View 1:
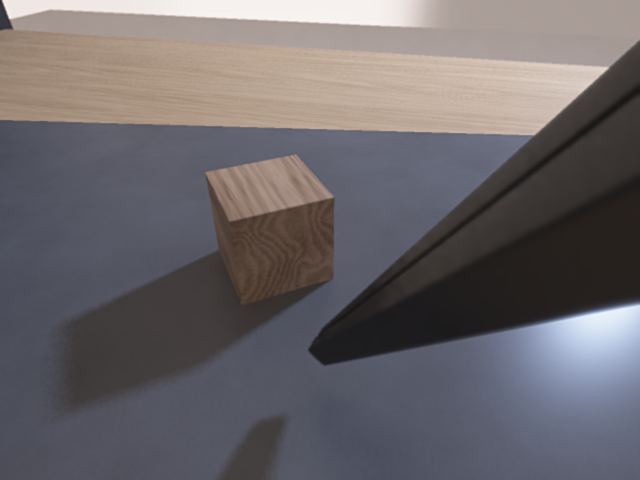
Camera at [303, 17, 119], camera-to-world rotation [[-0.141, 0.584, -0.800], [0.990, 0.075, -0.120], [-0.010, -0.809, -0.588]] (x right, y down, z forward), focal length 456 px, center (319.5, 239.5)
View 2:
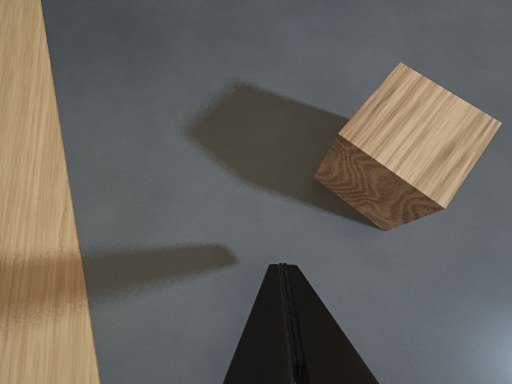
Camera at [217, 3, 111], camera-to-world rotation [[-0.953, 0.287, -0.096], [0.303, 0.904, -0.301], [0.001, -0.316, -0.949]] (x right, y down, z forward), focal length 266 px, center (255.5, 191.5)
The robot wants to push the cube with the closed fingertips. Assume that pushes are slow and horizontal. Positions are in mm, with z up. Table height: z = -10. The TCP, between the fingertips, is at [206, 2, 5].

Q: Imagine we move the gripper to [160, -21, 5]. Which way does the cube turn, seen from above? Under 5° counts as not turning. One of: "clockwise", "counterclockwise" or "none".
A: none

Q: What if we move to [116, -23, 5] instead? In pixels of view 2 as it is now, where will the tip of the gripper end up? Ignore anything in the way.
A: [455, 148]
